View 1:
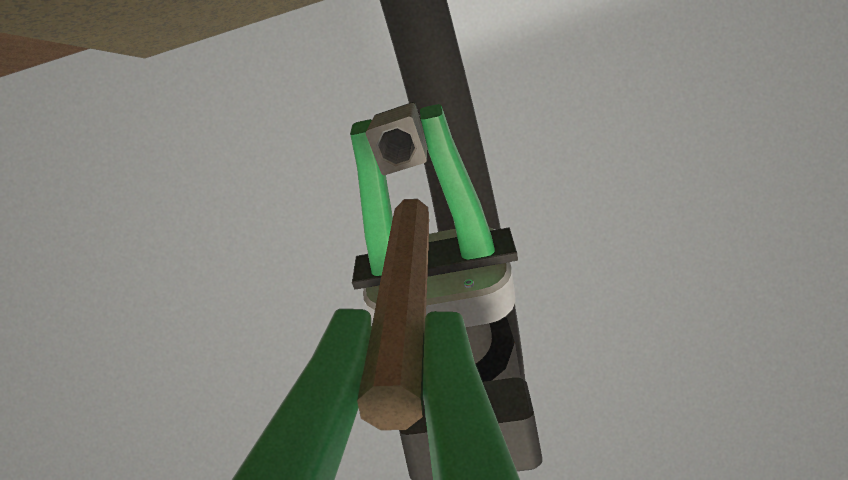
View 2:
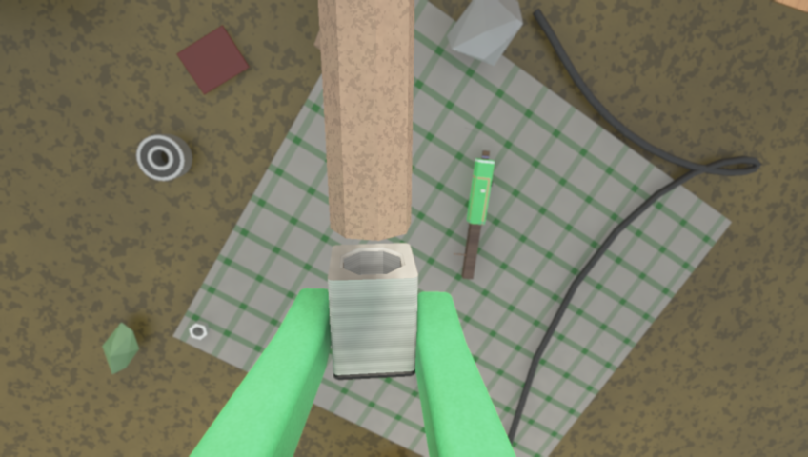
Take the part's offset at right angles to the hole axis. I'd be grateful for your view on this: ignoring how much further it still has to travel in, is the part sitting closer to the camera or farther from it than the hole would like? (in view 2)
closer
